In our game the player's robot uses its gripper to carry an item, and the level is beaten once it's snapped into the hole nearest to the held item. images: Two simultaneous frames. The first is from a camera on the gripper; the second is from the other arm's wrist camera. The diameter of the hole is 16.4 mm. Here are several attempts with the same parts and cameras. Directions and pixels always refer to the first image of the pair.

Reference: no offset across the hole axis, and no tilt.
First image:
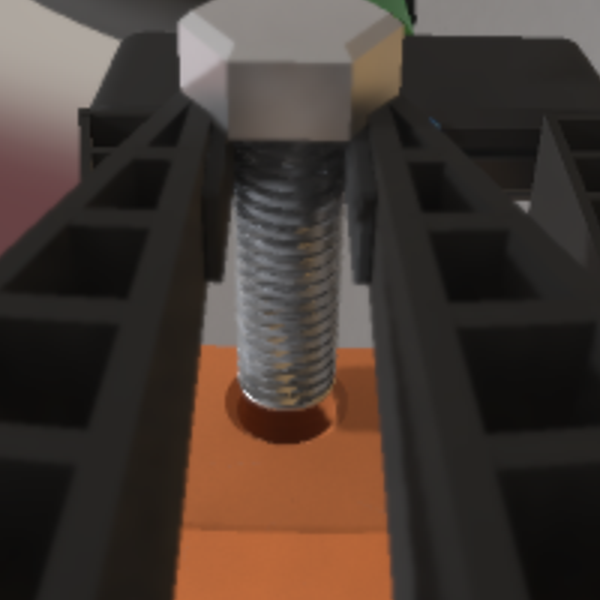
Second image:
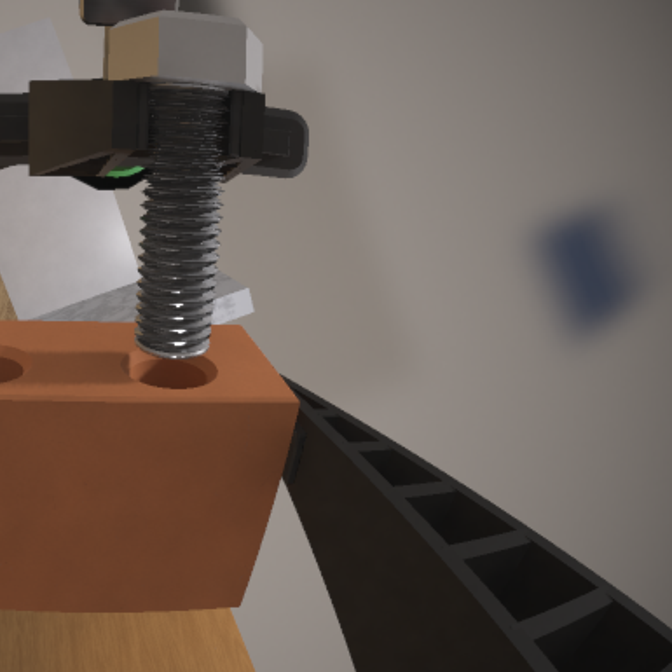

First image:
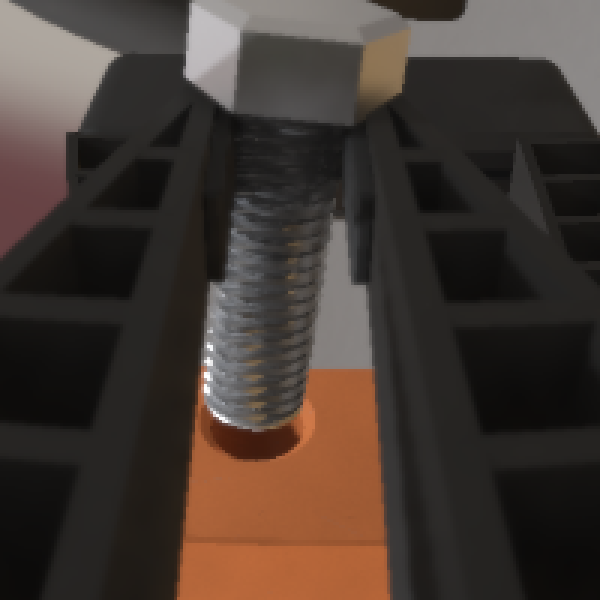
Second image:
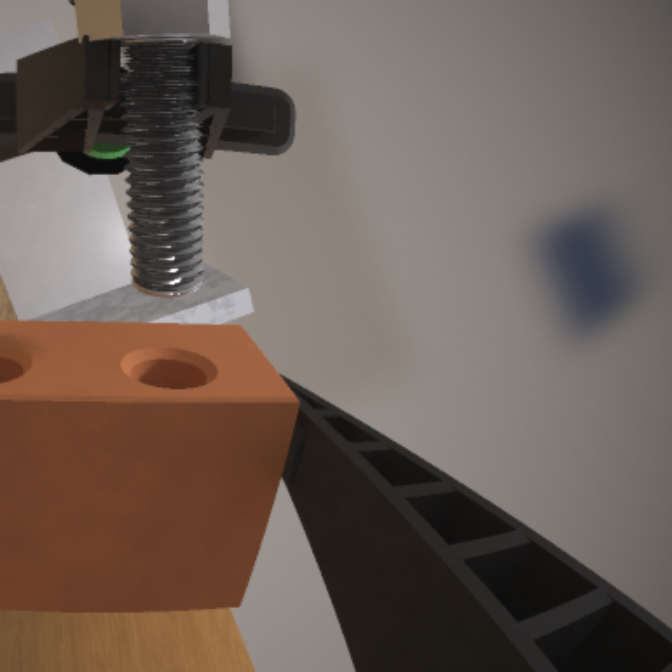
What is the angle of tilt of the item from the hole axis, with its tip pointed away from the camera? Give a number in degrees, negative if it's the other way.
-8
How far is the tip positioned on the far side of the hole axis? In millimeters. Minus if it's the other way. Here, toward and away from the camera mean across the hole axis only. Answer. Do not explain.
-10
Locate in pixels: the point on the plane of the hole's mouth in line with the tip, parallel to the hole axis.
(254, 462)

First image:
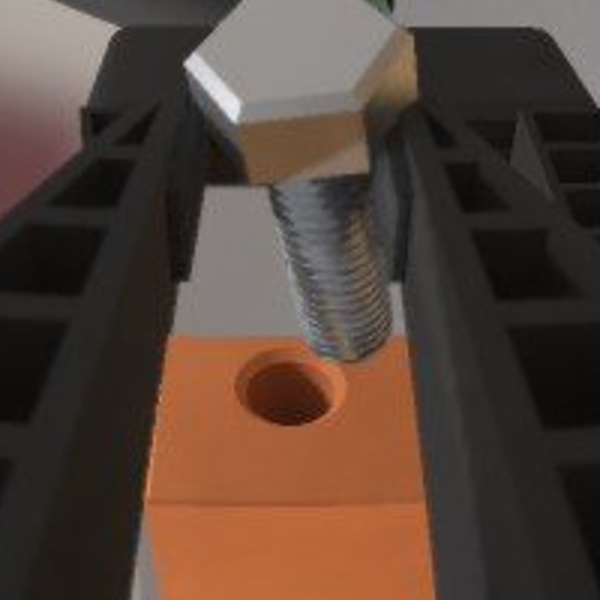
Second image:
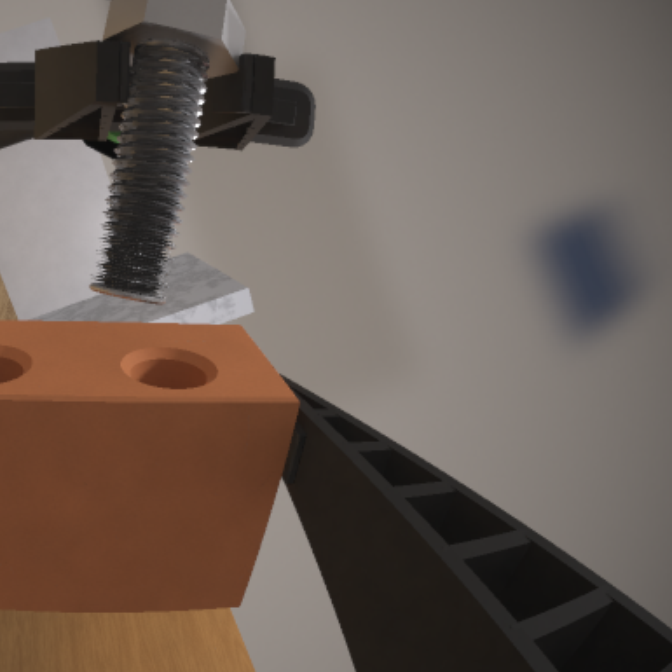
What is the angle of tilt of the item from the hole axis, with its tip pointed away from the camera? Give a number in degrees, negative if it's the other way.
13
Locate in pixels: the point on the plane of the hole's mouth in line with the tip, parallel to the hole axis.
(343, 386)
